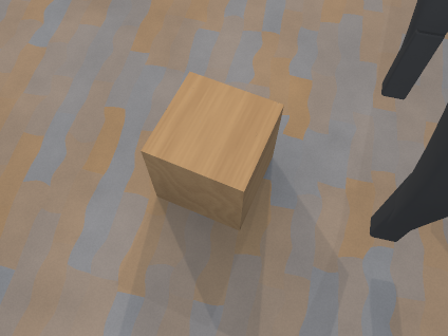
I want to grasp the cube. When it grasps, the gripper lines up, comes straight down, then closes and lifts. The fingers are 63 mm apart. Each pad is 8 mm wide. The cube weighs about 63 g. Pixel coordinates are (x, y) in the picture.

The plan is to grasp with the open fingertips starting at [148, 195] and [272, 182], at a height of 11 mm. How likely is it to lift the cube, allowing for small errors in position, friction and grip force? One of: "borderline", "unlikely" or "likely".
borderline
